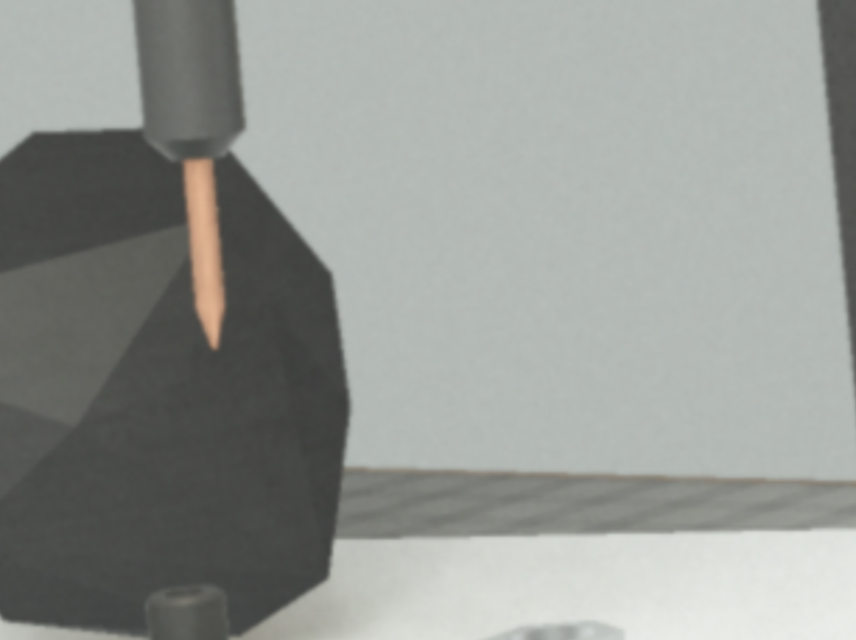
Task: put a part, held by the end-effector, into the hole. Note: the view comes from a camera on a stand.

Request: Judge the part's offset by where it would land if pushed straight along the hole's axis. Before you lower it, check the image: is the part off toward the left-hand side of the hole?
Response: No
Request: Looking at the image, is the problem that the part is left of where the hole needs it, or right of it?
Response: It's right of it.
